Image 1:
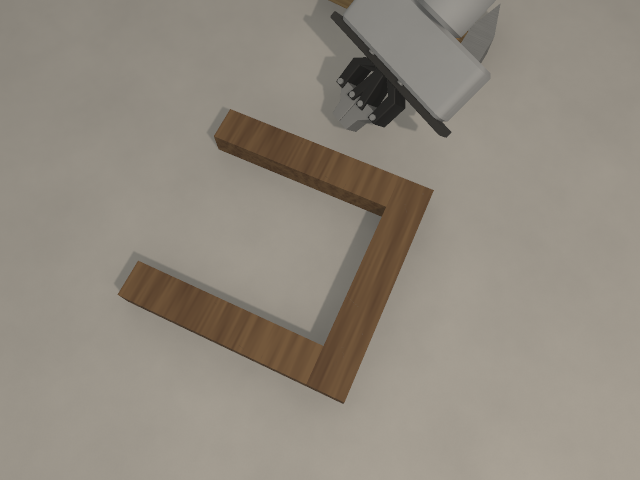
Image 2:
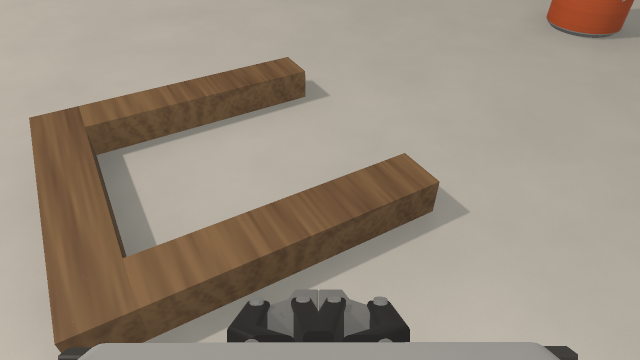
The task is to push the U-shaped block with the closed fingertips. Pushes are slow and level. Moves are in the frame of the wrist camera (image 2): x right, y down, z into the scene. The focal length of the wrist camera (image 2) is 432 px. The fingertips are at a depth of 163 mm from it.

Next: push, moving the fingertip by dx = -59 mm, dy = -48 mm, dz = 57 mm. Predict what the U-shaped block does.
It slides along with almost no turn.
